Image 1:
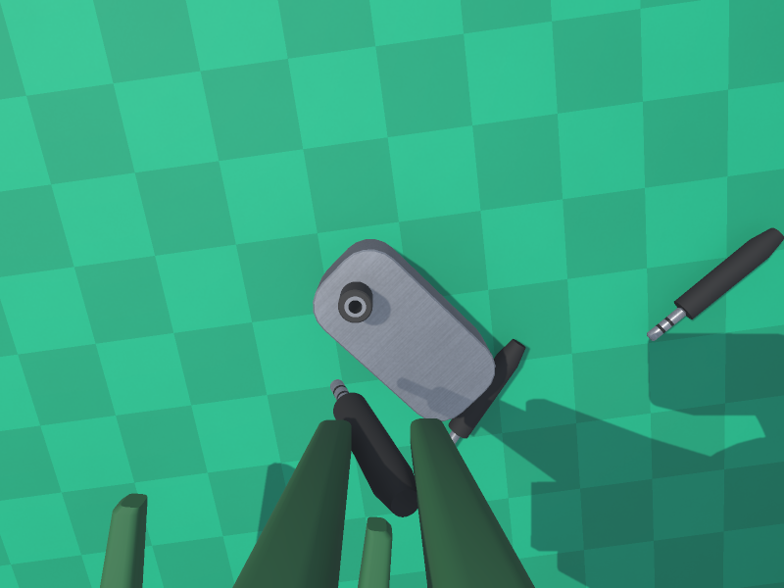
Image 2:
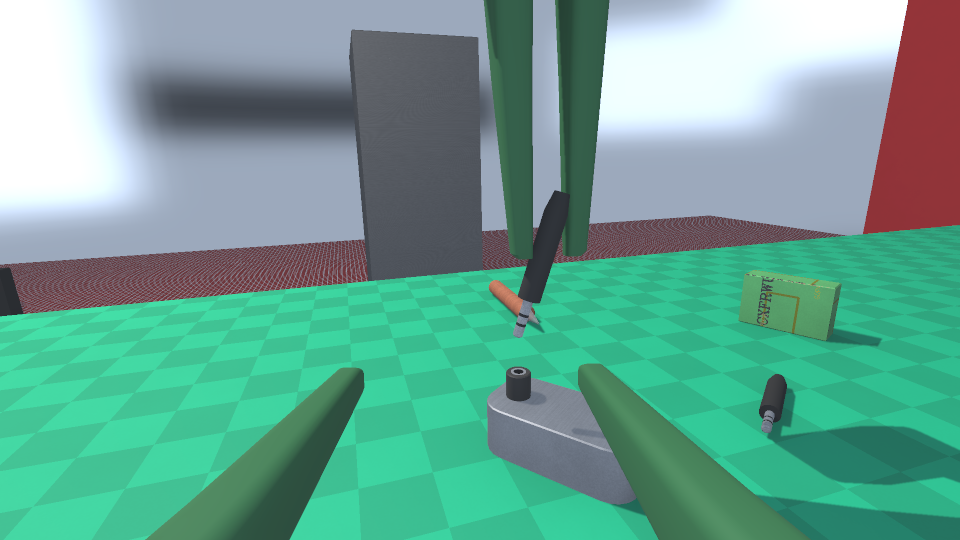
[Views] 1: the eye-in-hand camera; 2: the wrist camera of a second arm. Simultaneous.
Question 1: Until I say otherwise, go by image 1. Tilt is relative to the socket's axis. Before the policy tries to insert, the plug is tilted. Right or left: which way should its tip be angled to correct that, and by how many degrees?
Right, 16.8 degrees
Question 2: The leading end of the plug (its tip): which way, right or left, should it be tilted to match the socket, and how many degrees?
Right, 16.8°
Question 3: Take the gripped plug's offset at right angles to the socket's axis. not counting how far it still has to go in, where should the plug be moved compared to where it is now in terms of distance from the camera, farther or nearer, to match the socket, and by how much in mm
nearer, 14.8 mm
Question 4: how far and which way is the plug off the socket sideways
1.7 mm left
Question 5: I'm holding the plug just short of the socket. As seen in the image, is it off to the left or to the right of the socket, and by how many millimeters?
To the left, 1.7 mm
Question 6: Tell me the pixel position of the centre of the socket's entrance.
(355, 306)
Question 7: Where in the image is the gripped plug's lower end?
(336, 385)
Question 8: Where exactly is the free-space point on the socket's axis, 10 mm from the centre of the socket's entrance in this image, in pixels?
(353, 317)
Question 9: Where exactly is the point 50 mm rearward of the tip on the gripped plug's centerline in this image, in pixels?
(402, 498)
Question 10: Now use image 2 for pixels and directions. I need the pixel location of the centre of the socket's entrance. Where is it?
(518, 371)
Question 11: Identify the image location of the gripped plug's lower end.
(517, 336)
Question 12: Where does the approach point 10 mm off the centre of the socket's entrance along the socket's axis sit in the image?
(518, 348)
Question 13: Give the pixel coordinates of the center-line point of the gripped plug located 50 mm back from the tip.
(561, 196)
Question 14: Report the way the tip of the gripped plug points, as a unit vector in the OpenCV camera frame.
[-0.27, 0.94, 0.20]
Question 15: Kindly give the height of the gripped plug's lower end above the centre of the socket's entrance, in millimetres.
21.1 mm
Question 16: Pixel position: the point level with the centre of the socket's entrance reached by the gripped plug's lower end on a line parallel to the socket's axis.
(517, 390)
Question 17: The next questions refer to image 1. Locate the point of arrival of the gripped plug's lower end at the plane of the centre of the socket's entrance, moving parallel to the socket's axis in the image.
(341, 355)
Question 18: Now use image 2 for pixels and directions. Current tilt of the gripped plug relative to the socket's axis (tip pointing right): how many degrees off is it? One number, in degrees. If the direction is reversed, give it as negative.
-16.6
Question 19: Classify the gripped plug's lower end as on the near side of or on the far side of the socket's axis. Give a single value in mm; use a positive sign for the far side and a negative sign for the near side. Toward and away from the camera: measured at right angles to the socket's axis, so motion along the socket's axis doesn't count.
-14.9
